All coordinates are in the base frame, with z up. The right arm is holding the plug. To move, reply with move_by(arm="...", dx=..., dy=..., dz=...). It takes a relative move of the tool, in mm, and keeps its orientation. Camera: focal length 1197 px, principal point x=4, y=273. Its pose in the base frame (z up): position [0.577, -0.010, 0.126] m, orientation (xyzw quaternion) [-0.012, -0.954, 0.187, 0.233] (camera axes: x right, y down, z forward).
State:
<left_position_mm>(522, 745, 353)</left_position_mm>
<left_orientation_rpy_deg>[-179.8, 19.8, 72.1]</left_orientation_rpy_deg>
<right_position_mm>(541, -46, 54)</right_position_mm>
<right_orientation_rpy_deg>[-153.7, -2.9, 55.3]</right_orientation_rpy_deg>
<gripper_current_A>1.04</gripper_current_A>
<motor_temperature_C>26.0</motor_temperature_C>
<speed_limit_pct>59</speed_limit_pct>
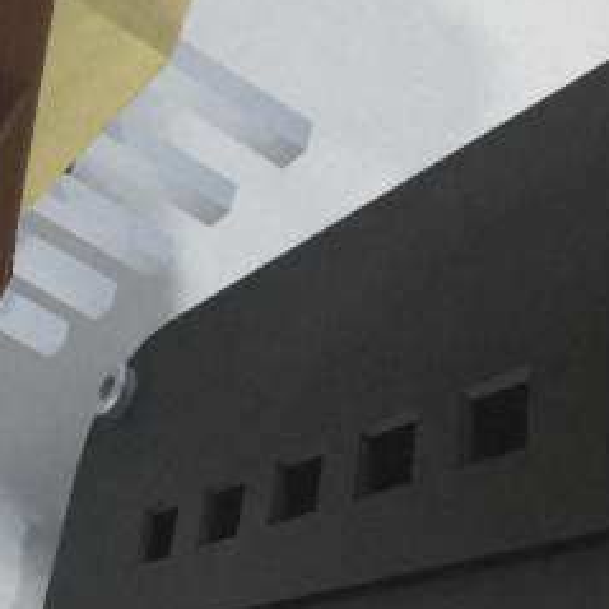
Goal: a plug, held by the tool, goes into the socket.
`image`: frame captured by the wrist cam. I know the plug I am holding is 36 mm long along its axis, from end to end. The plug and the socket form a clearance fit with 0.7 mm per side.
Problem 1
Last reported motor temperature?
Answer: 26.0 C
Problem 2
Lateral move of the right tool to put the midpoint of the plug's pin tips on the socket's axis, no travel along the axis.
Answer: move_by(arm="right", dx=6, dy=14, dz=7)
